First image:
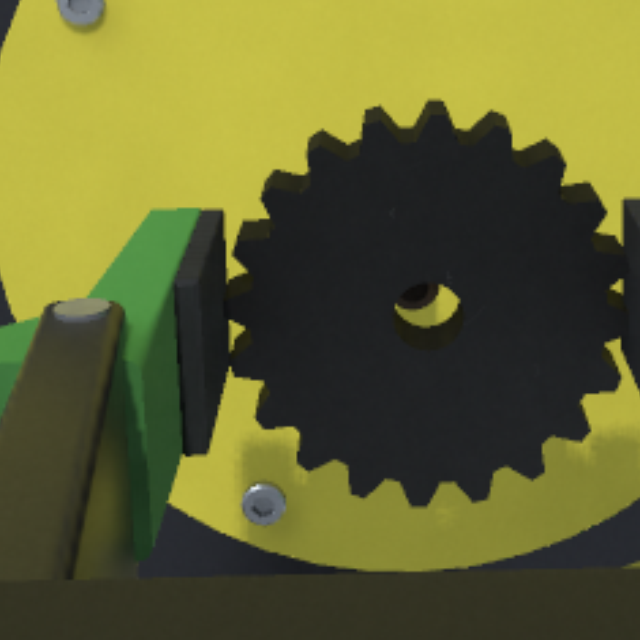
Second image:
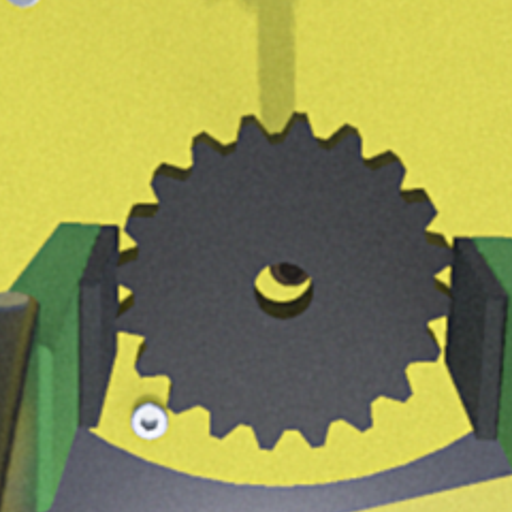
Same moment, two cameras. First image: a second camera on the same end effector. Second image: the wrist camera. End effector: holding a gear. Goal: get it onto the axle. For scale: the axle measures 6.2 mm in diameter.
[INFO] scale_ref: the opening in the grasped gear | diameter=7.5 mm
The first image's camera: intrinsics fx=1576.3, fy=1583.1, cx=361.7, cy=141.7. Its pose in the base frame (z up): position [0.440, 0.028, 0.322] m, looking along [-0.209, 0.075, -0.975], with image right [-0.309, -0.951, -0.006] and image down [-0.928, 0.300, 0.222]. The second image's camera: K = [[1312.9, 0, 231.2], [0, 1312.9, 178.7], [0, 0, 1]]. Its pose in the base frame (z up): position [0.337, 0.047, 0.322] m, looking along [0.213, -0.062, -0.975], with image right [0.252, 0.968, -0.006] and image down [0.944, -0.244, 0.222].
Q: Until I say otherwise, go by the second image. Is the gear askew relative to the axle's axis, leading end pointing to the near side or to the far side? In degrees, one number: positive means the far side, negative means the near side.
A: 0
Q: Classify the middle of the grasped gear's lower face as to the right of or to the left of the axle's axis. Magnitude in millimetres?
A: Left, 1 mm
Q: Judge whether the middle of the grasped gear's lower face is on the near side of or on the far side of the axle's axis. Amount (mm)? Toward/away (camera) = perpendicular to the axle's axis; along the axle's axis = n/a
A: 0 mm
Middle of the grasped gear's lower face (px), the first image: (425, 294)
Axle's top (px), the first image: (413, 287)
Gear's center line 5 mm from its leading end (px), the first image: (427, 308)
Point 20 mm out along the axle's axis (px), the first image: (418, 350)
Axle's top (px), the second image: (291, 268)
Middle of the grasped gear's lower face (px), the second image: (282, 273)
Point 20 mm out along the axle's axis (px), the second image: (298, 317)
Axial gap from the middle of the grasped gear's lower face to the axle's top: 2 mm
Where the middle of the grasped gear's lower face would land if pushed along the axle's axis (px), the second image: (281, 268)
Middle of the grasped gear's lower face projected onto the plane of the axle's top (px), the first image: (425, 287)
